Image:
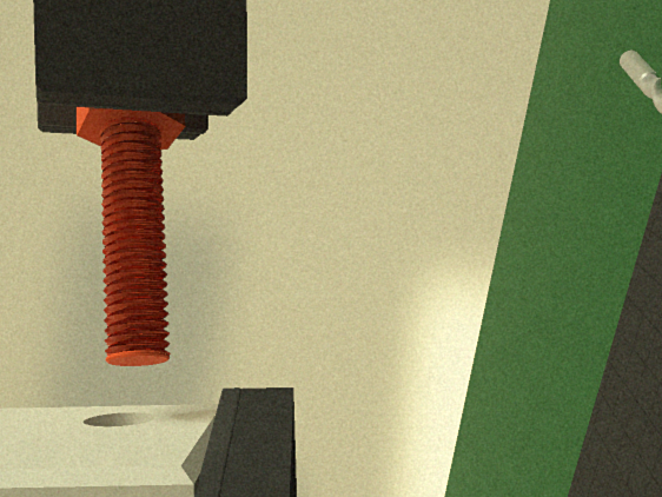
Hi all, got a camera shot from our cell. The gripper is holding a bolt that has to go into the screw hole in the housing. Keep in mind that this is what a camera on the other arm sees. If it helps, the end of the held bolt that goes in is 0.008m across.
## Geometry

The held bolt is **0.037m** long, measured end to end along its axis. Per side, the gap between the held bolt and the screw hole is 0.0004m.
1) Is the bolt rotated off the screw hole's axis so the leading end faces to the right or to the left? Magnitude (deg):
0°

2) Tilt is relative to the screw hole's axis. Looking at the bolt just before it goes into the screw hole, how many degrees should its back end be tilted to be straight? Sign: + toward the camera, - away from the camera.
+16°

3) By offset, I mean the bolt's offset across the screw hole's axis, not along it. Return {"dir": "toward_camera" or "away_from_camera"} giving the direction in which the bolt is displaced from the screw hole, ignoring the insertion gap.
{"dir": "toward_camera"}

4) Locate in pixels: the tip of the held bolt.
(138, 361)

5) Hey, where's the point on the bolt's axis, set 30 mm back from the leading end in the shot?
(131, 136)

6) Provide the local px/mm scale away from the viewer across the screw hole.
1.5

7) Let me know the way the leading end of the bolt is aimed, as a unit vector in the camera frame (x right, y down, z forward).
[0.08, 0.97, -0.23]

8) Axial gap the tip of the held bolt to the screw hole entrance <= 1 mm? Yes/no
No

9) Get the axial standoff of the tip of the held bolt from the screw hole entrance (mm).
7 mm

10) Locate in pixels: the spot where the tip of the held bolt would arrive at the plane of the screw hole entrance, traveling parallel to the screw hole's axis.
(140, 420)
